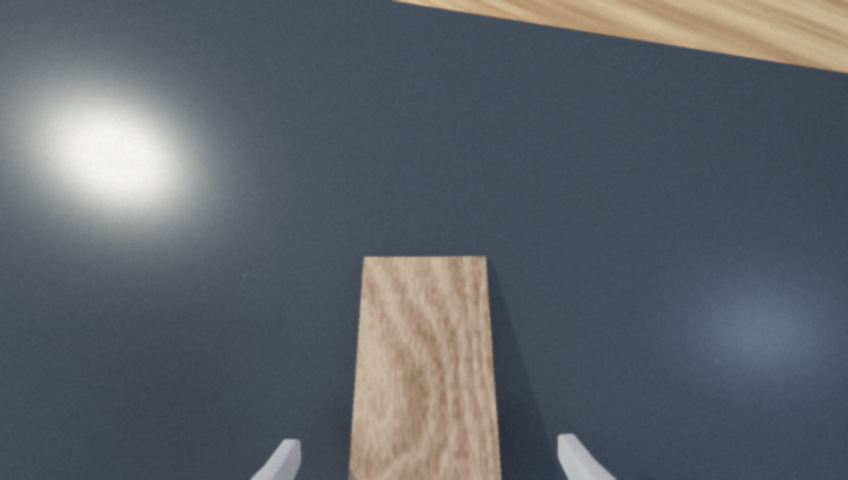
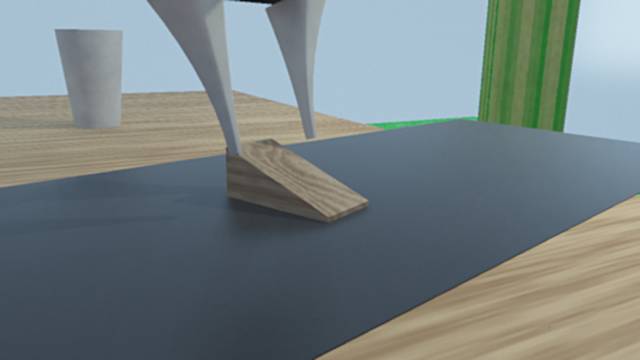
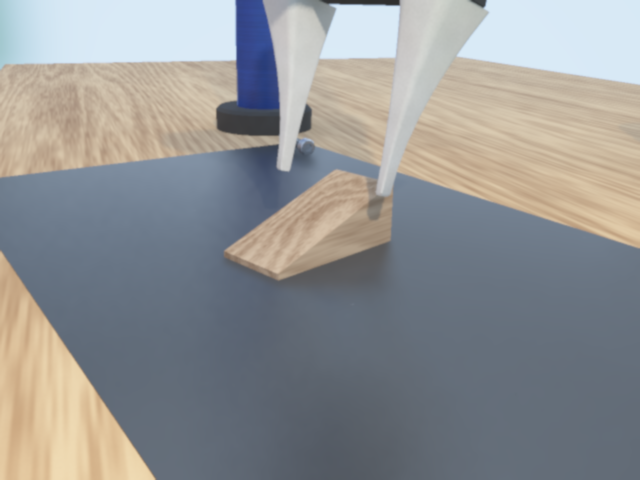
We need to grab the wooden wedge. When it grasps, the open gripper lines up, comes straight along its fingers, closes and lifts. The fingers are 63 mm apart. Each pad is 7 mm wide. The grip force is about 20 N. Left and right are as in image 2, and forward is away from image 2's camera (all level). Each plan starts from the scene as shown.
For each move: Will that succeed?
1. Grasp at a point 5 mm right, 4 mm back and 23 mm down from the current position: Yes.
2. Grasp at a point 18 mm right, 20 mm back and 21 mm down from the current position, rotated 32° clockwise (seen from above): No.
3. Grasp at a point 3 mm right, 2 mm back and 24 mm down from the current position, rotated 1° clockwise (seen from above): Yes.
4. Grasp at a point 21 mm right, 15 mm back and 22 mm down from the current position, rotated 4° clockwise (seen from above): Yes.
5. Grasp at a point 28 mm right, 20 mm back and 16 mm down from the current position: No.
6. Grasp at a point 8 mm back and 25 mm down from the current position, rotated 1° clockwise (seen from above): Yes.
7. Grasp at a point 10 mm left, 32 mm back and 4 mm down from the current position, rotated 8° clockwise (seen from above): No.
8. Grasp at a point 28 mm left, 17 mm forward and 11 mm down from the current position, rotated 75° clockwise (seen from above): No.
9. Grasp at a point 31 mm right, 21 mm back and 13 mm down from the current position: No.
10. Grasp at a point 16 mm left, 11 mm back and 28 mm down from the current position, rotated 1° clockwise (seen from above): No.
